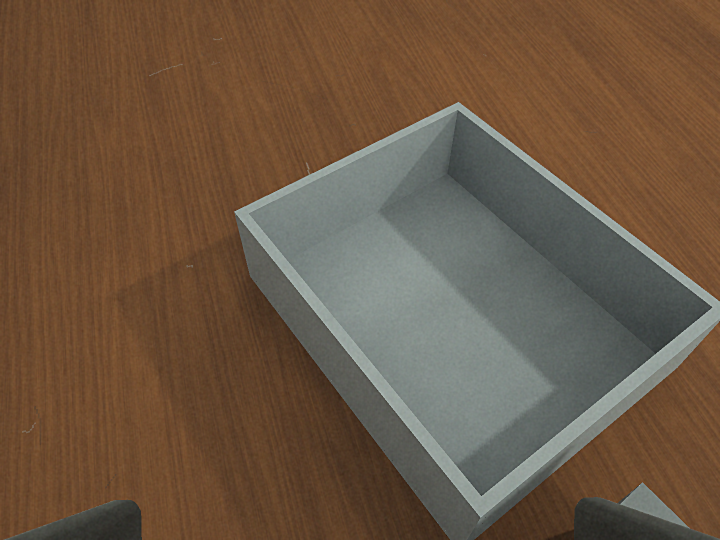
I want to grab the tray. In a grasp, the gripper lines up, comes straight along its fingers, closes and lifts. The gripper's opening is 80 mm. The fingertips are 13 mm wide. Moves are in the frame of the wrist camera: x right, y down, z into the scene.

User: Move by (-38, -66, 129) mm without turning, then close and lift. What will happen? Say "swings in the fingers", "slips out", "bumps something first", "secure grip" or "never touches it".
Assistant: secure grip

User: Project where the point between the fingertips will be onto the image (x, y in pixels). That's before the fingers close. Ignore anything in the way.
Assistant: (264, 225)

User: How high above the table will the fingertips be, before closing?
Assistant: 28 mm
